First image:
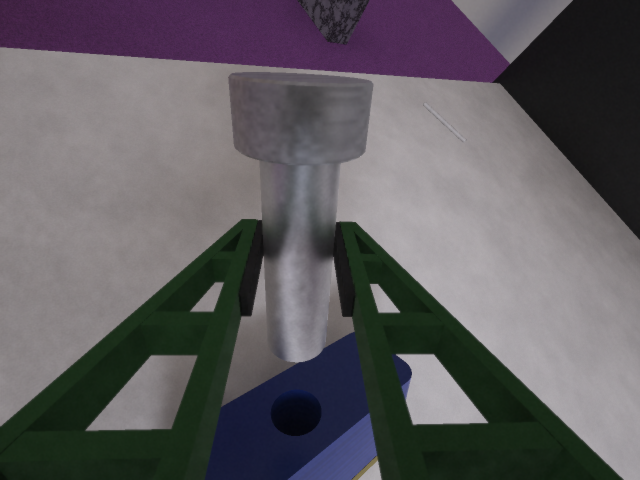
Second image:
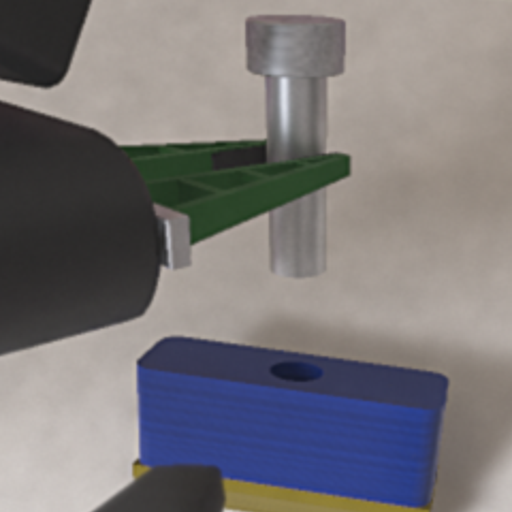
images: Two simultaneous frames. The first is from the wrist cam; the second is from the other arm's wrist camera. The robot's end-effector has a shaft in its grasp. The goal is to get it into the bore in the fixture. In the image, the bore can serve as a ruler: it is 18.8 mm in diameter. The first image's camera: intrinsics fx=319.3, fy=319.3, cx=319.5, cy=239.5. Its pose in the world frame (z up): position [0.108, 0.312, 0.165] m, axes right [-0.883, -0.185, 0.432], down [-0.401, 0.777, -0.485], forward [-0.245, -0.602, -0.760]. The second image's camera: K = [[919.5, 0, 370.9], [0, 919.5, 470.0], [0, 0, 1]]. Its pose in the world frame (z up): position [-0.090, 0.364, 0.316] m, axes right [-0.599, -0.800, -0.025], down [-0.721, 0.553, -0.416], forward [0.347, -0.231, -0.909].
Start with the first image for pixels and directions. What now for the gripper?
Swing the shaft's back end 5° away from the viewer, pivoting on its tip. Shift the shaft 1 mm away from the viewer. Then slide it straight in.
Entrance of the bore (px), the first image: (296,411)
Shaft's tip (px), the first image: (296,338)
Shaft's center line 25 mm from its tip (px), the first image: (298,273)
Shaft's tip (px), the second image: (298,268)
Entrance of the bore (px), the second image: (296,371)
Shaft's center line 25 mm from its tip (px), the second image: (297,191)
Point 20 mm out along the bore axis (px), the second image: (299,315)
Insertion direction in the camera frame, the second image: [-0.09, 0.88, 0.46]
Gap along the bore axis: 36 mm
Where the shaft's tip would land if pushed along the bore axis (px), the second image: (292,371)
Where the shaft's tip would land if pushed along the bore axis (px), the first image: (295,414)
